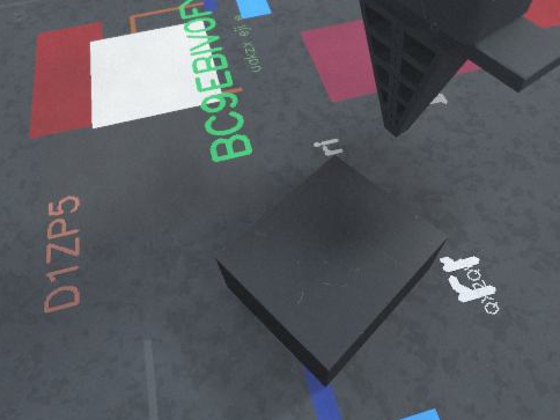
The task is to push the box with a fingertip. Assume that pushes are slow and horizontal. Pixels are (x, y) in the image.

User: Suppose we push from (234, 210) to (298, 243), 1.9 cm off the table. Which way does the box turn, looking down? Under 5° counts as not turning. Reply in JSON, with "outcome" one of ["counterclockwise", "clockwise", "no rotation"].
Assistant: {"outcome": "no rotation"}
